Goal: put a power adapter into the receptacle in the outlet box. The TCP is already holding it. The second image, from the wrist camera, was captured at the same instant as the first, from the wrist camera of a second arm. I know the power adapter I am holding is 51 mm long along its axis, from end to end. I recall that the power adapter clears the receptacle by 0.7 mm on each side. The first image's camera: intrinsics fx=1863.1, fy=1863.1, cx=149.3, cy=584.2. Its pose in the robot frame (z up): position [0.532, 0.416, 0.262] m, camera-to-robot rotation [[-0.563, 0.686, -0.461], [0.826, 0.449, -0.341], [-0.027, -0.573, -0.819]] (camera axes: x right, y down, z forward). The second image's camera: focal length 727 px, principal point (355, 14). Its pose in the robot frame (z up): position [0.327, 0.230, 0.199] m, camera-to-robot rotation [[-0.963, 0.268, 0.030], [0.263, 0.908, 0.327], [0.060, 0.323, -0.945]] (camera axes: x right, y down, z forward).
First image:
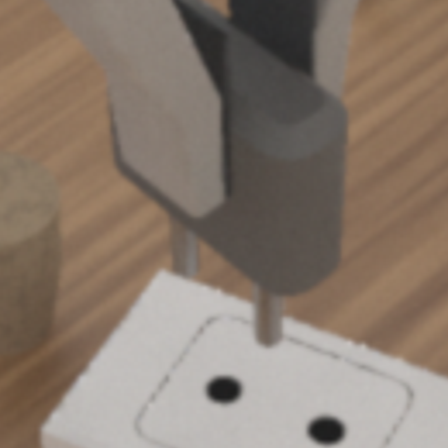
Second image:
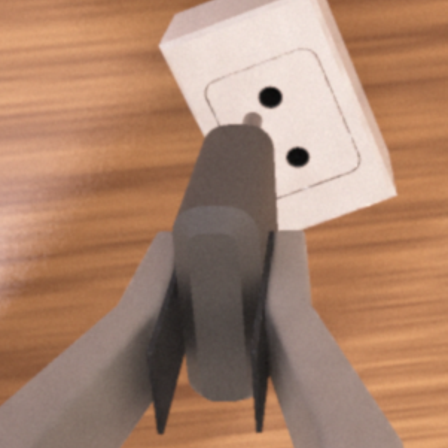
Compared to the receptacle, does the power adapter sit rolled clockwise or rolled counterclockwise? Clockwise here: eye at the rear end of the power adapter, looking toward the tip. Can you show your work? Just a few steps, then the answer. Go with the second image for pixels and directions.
Across its tip, its midline runs from (246, 156) to (264, 156)
Matched to the receptacle, that would run from (247, 159) to (263, 153)
So it's rolled about 20° clockwise
So: Clockwise
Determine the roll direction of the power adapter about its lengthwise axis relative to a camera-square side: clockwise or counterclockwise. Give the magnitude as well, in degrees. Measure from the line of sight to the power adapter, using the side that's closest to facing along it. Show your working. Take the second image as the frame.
Across its tip, its midline runs from (246, 156) to (264, 156)
Square to the camera, that would run from (246, 154) to (264, 158)
So it's rolled about 14° counterclockwise
So: Counterclockwise, 14°
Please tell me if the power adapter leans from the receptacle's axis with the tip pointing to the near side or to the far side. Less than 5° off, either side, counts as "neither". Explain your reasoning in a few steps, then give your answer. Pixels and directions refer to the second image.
If it were straight, the power adapter would be seen about 30° from end-on
It's seen about 32° from end-on
Its rear end leans 32 - 30 = 2° to the far side, so its tip points to the near side
So: neither
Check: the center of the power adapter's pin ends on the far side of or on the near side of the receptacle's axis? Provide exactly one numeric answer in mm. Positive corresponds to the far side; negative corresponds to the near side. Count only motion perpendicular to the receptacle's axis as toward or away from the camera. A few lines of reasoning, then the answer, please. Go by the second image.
The second image: tip at (255, 156), receptacle at (284, 127)
The first image: tip at (226, 303), receptacle at (274, 409)
Let g be the gap along the axis, d the offset away from the second image's camera, and s the offset to the right in the second image
s ≈ -6.4 mm
In the second image it looks 6.8 mm out along the axis: 0.47 g + 0.88 d + 0.03 s = 6.8
In the first image it looks 16.1 mm out along the axis: 0.65 g - 0.61 d + 0.46 s = 16.1
Solving: g = 24.5 mm, d = -5.1 mm
So: -5.1
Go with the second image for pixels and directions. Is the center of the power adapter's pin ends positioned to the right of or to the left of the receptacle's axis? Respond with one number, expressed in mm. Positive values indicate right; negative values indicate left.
-6.4
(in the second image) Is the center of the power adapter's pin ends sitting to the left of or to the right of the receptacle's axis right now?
Left
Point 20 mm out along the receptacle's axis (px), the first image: (278, 326)
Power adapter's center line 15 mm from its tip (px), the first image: (225, 237)
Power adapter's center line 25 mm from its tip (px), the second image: (240, 223)
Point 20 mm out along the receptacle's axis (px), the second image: (281, 167)
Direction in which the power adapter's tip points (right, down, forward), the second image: [-0.01, -0.34, 0.94]
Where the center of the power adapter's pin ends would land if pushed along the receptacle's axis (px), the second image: (261, 108)
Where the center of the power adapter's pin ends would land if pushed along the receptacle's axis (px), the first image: (225, 407)
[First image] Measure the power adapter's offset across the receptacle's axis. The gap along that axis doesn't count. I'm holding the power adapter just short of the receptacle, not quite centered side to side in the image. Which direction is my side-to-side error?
Leftward.
